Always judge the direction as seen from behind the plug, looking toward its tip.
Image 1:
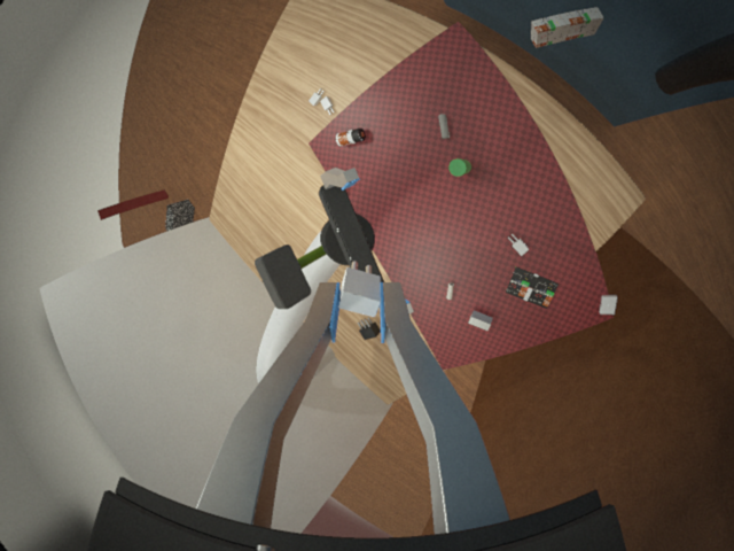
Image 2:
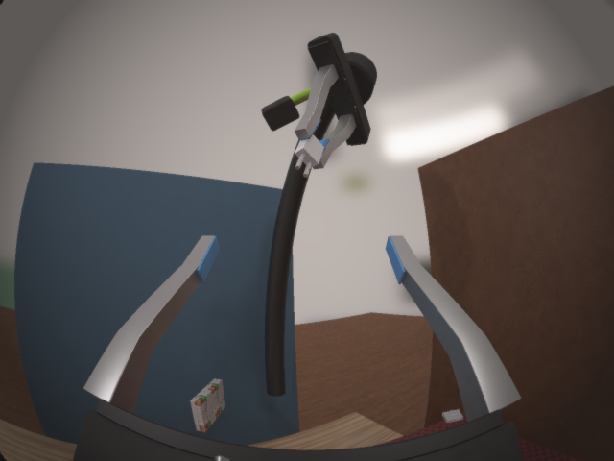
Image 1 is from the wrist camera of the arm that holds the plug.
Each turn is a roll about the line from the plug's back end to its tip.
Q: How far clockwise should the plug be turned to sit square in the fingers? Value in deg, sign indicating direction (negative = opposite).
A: -18
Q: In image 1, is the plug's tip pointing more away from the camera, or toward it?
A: away
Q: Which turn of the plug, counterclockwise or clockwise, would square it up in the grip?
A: counterclockwise
